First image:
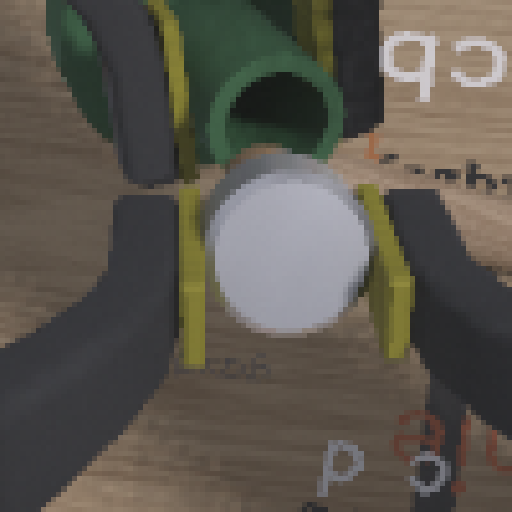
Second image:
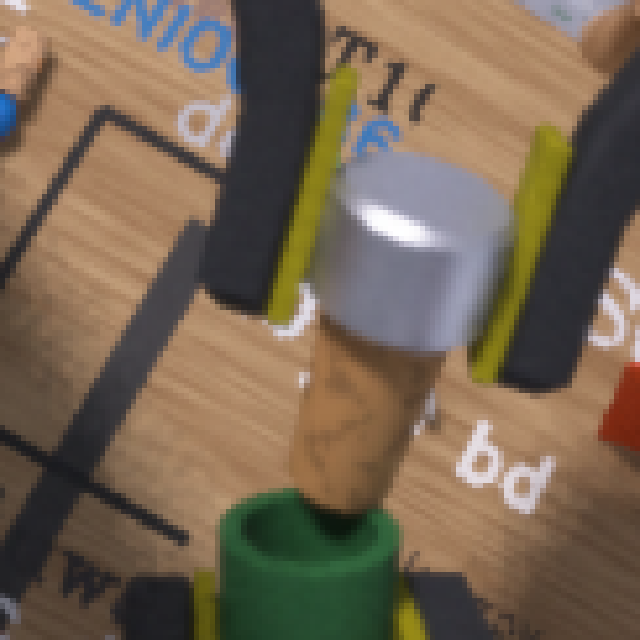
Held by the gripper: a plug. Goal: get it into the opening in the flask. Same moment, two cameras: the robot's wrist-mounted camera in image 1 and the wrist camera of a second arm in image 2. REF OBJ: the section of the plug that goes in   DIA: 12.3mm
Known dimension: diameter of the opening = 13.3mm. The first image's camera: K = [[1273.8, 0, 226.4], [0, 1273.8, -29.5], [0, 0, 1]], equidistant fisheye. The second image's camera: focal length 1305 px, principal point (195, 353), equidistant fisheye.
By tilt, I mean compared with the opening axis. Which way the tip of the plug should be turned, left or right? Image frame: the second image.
It should be turned to the right.
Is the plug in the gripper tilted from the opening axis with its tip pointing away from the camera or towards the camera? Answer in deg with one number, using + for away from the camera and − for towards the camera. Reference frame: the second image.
12
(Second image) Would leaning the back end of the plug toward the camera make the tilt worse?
Yes
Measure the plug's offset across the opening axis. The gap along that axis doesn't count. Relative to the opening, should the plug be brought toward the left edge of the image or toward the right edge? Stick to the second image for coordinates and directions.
It should be brought toward the left edge.
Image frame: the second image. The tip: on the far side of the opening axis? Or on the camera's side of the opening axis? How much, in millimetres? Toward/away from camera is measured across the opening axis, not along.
Far side, 7.4 mm
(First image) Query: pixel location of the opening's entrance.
(277, 123)
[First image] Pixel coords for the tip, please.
(263, 187)
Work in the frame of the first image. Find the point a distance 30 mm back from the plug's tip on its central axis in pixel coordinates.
(288, 250)
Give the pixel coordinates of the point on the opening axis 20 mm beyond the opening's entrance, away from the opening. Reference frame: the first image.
(333, 185)
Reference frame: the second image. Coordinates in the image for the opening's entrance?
(309, 529)
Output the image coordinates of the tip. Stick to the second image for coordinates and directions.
(338, 475)
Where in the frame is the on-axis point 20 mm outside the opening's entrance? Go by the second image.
(317, 335)
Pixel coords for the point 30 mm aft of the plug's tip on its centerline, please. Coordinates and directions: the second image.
(420, 218)
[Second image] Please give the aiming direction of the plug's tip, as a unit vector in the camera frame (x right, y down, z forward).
[-0.18, 0.81, 0.55]
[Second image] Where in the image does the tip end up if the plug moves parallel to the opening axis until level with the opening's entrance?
(337, 495)
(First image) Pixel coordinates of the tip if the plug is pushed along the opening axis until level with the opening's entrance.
(258, 180)
